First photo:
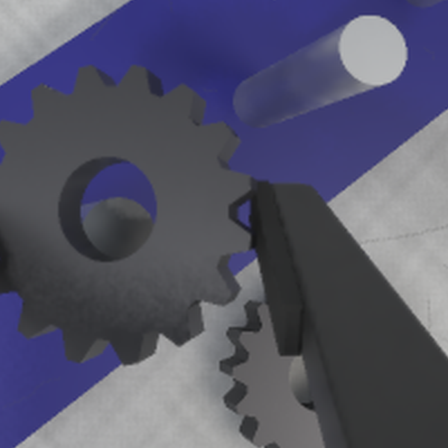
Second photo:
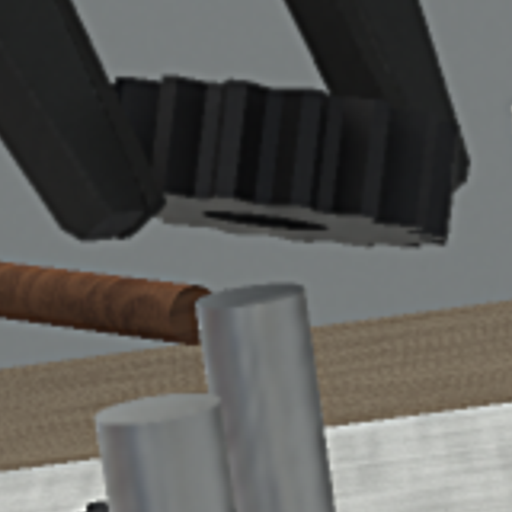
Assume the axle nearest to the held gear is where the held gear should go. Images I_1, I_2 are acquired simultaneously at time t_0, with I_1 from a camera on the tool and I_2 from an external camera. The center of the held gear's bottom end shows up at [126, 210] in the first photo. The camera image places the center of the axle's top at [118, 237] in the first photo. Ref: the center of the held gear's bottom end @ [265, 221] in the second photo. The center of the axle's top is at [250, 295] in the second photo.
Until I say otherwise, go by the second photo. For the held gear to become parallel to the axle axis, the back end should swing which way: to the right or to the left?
left
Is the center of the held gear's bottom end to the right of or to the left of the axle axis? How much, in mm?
right, 2 mm
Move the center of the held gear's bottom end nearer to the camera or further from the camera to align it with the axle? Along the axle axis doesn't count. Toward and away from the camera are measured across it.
further
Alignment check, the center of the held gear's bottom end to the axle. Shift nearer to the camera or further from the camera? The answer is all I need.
further
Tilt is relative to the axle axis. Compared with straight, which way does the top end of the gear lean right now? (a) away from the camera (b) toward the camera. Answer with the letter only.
a
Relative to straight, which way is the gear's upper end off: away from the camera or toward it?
Its upper end is off away from the camera.
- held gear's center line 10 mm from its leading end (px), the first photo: [108, 208]
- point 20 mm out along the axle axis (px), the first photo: [142, 238]
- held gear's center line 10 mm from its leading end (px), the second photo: [277, 116]
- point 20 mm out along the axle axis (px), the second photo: [220, 89]
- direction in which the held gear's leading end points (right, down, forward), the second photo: [-0.11, 0.99, -0.09]
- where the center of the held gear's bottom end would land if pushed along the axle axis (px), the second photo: [275, 296]
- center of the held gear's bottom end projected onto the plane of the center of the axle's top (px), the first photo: [118, 211]
